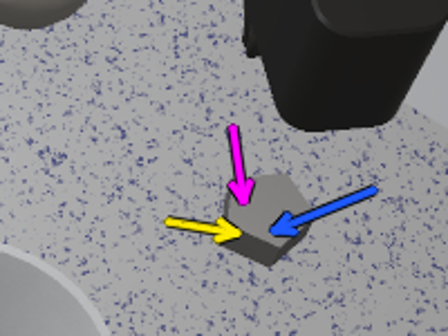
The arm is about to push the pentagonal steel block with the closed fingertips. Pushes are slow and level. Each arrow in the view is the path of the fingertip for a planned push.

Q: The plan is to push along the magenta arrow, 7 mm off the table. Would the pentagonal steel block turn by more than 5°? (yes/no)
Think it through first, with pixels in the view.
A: The push goes from [232, 127] to [243, 200].
In the view, it goes mostly down.
The center of mass is at [263, 218].
The push's line passes left of the center of mass.
Pushing down, left of the center of mass, turns it counterclockwise.
Answer: yes
